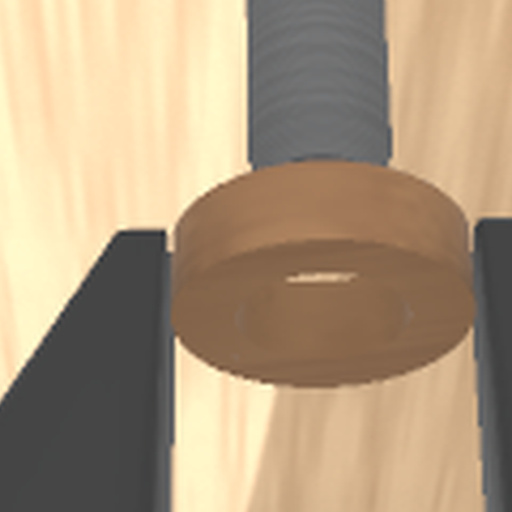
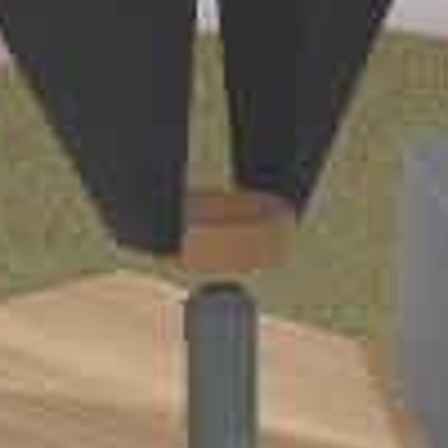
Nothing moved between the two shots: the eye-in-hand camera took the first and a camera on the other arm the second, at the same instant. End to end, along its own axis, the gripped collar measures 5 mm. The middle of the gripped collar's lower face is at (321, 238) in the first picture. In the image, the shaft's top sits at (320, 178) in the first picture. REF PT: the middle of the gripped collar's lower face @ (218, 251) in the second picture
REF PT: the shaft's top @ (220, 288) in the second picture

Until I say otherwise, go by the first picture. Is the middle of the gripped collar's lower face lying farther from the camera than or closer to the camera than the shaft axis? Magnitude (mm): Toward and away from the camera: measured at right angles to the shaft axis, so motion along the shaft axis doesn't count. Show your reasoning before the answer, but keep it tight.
The first picture: leading end at (321, 238), shaft at (320, 178)
The second picture: leading end at (218, 251), shaft at (220, 288)
Let g be the gap along the axis, d the offset away from the first picture's camera, and s the offset to the right in the first picture
s ≈ 0.0 mm
In the first picture it looks 3.5 mm out along the axis: 0.84 g + 0.55 d = 3.5
In the second picture it looks 4.3 mm out along the axis: 0.96 g - 0.2 d + 0.21 s = 4.3
Solving: g = 4.4 mm, d = -0.4 mm
So: 0.4 mm closer
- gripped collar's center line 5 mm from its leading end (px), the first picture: (323, 313)
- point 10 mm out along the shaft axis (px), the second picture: (219, 205)
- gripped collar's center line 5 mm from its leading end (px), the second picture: (217, 209)
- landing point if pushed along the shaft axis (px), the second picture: (218, 287)
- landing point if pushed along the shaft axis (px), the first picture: (319, 176)
